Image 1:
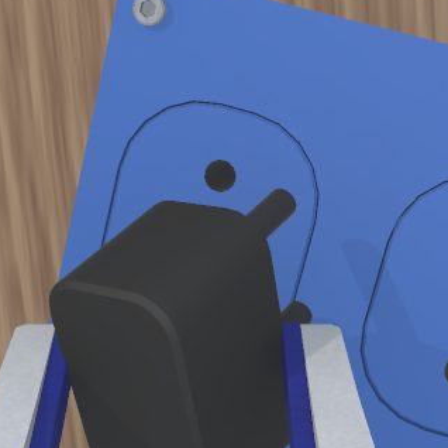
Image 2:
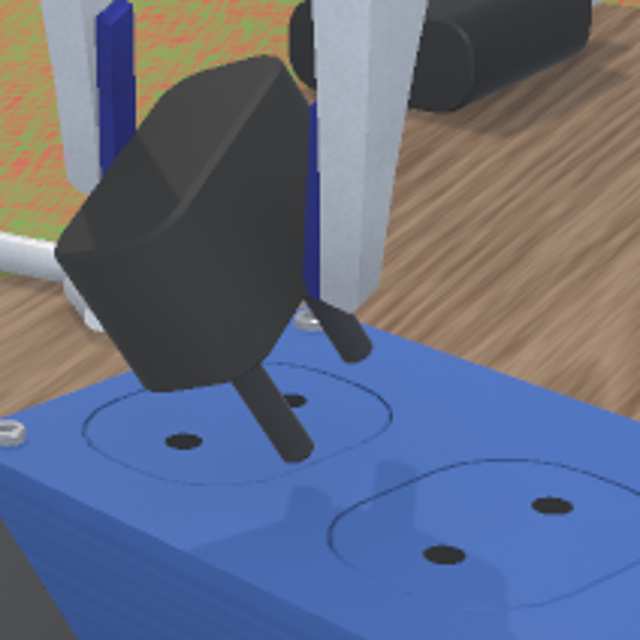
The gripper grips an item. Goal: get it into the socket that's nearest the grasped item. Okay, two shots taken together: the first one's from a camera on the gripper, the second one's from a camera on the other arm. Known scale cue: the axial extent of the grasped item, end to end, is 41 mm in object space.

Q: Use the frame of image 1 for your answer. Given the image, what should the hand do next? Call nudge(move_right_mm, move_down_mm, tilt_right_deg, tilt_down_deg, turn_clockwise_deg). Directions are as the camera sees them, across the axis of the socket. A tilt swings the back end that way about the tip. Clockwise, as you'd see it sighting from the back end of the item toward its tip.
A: nudge(-14.9, -2.0, 21, -21, 15)

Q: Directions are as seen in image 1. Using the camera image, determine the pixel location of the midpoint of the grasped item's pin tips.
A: (293, 257)

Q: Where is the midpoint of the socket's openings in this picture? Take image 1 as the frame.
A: (205, 234)

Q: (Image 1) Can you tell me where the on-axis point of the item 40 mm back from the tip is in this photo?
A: (137, 414)

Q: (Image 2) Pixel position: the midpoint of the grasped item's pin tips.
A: (330, 404)

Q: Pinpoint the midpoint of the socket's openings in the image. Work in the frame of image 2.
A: (236, 420)

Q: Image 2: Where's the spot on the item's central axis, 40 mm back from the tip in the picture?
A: (170, 159)

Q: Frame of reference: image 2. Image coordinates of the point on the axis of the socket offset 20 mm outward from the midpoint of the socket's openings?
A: (237, 279)

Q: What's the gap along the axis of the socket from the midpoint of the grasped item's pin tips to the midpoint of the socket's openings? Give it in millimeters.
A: 7 mm

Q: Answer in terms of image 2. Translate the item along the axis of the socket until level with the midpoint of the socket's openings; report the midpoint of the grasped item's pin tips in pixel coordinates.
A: (329, 451)

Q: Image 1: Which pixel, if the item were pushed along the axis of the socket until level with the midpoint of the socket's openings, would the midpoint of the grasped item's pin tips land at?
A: (299, 250)
